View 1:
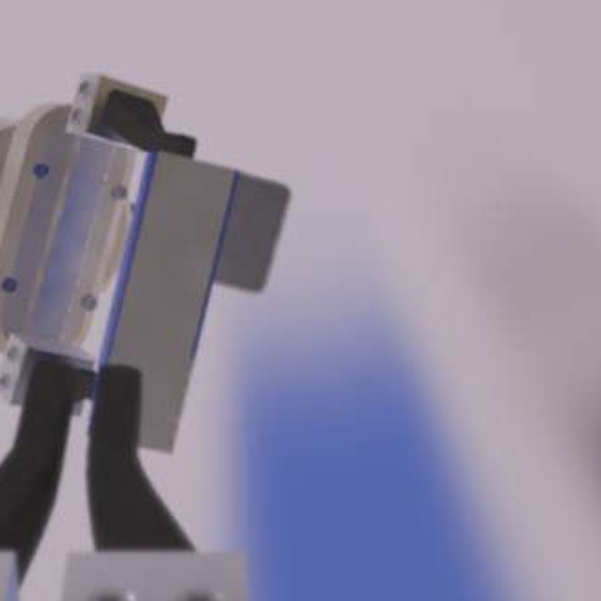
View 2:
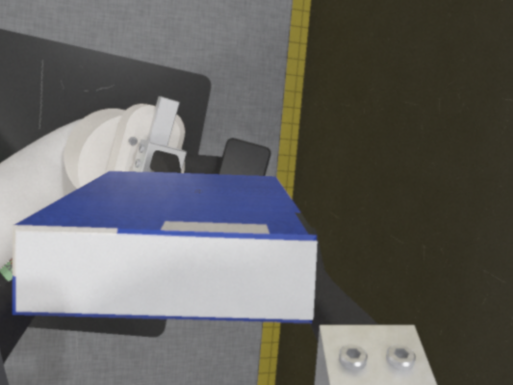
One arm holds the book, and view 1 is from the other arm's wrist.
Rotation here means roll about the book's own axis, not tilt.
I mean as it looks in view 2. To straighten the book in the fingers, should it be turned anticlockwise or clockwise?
Anticlockwise

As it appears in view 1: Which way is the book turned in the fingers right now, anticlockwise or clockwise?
Anticlockwise

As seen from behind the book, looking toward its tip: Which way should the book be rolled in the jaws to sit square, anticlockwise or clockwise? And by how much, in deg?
2 deg anticlockwise

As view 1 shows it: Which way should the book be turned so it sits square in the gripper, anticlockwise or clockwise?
Clockwise
